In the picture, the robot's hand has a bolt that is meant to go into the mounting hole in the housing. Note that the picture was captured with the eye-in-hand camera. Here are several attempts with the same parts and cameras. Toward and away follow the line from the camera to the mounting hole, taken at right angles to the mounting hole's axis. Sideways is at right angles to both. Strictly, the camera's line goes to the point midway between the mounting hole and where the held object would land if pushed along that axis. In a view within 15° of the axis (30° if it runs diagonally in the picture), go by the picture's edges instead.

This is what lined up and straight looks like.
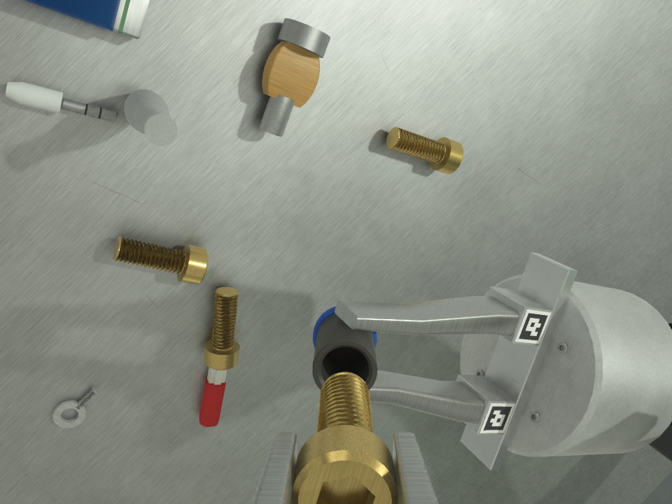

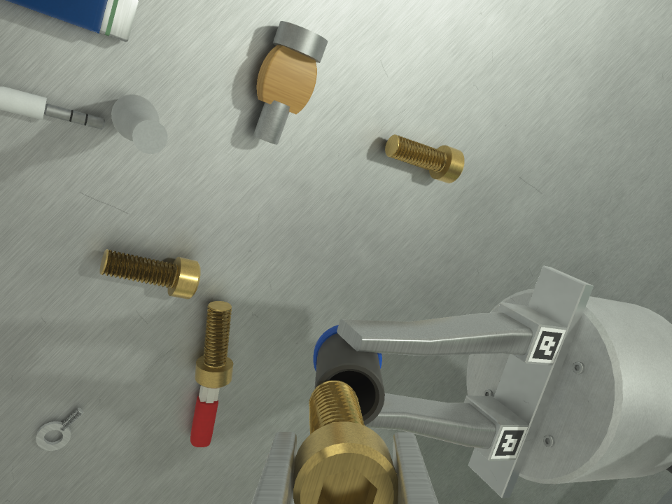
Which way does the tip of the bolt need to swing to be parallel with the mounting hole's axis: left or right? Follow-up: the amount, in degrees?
right, 4°
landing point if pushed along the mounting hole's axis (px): [333, 401]
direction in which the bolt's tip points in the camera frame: [-0.06, -0.14, 0.99]

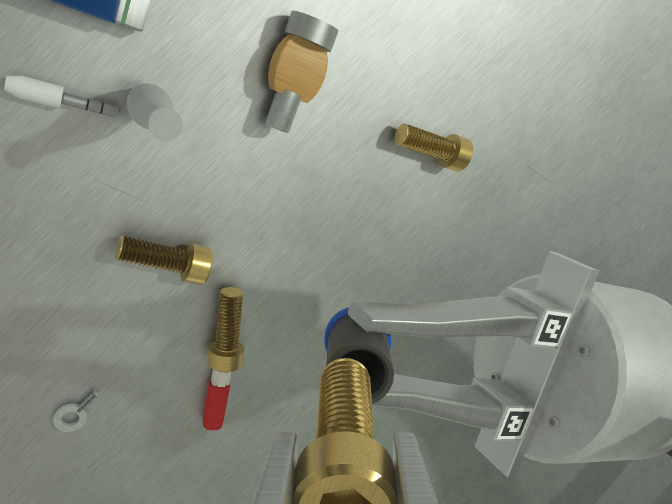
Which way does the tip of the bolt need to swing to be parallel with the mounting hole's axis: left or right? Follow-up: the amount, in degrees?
0°
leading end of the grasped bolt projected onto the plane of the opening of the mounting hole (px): [345, 367]
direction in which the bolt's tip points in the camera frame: [0.02, -0.35, 0.93]

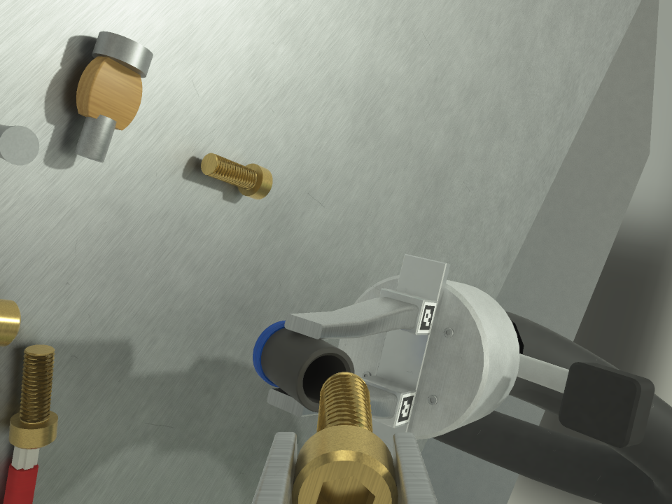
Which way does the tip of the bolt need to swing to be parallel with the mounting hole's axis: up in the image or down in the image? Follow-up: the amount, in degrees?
down, 22°
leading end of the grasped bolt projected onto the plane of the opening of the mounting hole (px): [325, 381]
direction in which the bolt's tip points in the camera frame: [0.01, -0.22, 0.98]

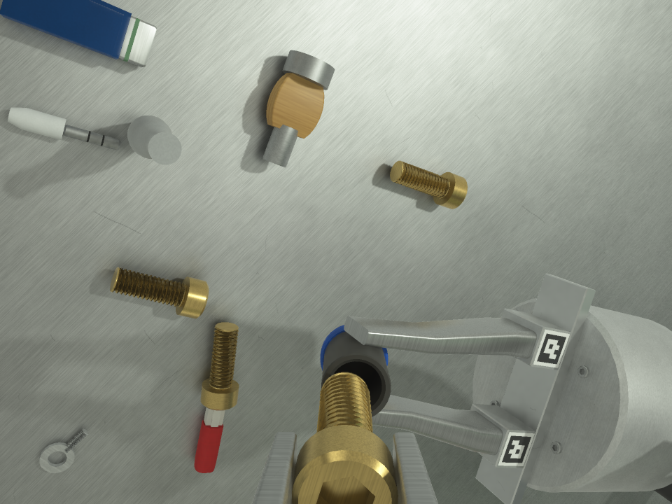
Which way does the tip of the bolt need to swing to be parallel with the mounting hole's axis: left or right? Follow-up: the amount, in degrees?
left, 1°
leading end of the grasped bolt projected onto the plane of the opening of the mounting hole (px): [344, 389]
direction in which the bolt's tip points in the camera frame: [0.01, -0.22, 0.98]
